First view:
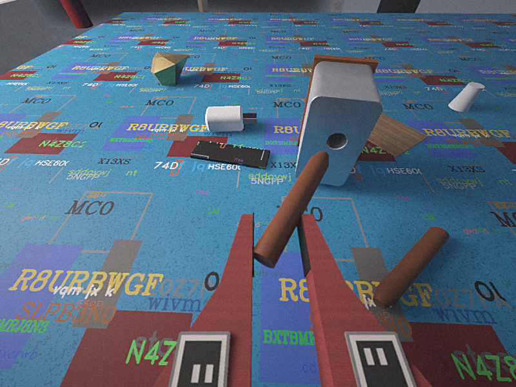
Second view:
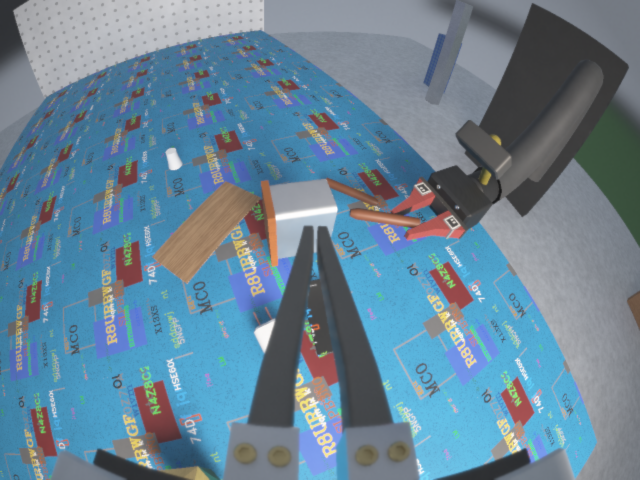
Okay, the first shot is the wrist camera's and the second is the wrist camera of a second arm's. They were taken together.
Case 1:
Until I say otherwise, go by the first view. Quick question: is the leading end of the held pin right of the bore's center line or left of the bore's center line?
Left
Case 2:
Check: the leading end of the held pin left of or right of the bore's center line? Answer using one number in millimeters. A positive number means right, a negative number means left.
-8.5
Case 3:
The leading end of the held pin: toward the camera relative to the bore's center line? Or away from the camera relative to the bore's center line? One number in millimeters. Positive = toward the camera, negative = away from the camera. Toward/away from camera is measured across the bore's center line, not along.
+6.0
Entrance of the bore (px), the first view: (336, 141)
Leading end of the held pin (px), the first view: (323, 155)
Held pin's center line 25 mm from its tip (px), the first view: (308, 181)
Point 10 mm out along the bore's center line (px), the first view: (336, 150)
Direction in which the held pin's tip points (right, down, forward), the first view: [0.52, -0.70, 0.49]
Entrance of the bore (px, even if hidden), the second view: (326, 210)
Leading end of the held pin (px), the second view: (350, 212)
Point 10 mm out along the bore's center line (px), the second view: (335, 209)
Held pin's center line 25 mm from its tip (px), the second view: (373, 216)
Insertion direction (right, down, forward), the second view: [-0.97, 0.16, -0.18]
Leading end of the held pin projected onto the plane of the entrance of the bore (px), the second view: (329, 215)
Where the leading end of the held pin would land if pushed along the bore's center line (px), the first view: (324, 135)
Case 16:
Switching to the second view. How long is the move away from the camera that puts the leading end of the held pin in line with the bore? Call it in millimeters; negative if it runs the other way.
+8.8
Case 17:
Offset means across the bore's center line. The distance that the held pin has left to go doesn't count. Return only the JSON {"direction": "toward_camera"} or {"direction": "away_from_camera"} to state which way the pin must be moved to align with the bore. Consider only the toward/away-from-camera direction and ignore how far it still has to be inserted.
{"direction": "away_from_camera"}
